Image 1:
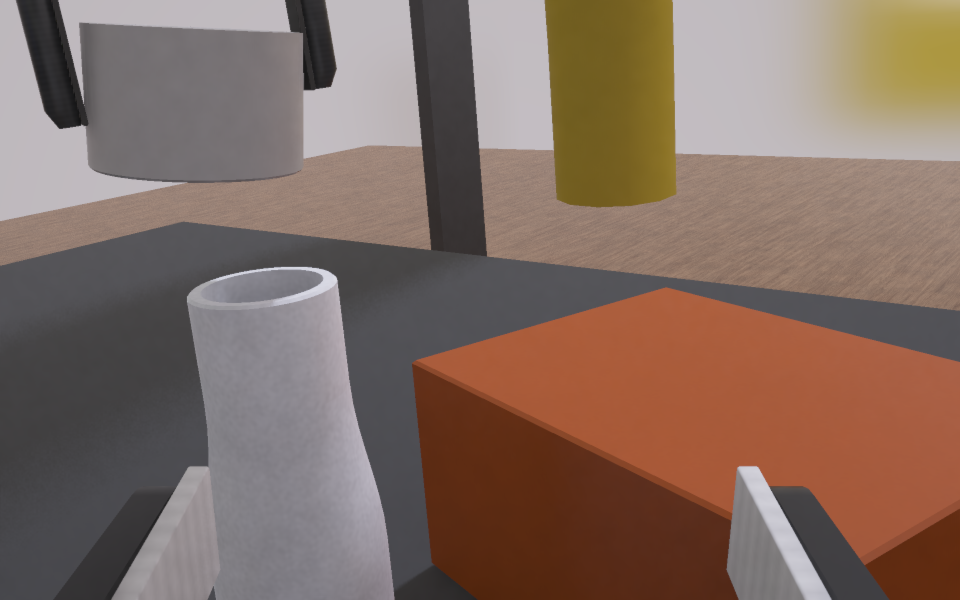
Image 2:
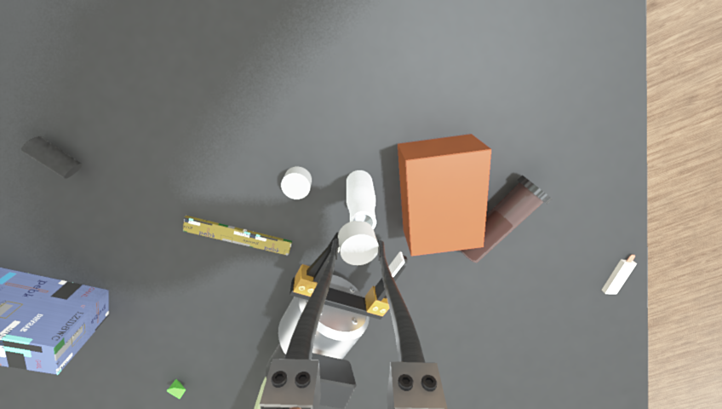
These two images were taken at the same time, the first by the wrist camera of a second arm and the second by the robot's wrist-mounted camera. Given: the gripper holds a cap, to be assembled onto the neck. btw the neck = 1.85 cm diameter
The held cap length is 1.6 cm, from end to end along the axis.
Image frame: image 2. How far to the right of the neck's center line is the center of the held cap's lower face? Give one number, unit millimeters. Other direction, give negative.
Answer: -5
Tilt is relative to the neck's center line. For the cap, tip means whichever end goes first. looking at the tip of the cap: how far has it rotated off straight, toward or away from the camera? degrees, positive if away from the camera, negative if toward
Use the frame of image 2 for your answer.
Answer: -3.0°
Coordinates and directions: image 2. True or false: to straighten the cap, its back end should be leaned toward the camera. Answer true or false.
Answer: true
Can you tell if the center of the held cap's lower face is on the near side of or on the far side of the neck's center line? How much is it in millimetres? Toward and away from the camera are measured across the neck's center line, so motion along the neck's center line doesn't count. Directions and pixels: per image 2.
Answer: 0 mm
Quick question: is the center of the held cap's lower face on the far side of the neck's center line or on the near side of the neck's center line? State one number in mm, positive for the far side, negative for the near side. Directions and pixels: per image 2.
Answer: 0
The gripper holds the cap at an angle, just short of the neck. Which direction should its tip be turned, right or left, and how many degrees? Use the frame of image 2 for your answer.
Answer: Right, 6.3 degrees
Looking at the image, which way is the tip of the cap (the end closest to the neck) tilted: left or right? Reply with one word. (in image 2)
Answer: left
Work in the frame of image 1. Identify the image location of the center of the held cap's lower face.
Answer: [199, 166]
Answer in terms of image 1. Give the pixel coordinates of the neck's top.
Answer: [262, 285]
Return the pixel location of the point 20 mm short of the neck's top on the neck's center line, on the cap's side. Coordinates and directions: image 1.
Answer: [239, 123]
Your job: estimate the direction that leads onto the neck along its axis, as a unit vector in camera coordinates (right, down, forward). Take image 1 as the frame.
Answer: [0.07, 0.96, 0.28]
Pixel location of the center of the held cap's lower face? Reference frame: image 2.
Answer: [356, 235]
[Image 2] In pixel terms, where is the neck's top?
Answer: [363, 223]
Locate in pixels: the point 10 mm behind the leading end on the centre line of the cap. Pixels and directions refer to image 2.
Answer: [358, 244]
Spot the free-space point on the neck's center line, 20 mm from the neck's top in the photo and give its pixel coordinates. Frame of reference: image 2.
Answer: [364, 239]
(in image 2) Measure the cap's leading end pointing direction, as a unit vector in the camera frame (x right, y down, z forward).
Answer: [-0.16, -0.51, 0.85]
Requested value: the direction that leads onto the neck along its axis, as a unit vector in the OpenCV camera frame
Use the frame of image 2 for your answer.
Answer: [-0.04, -0.47, 0.88]
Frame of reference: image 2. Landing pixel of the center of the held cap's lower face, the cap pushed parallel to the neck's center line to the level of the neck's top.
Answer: [355, 223]
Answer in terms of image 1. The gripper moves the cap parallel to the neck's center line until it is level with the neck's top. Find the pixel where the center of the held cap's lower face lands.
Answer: [219, 293]
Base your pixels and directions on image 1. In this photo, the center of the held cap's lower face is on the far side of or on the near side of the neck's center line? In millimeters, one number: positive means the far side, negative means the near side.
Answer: -1
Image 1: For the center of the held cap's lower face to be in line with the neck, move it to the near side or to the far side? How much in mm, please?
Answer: far side, 1 mm
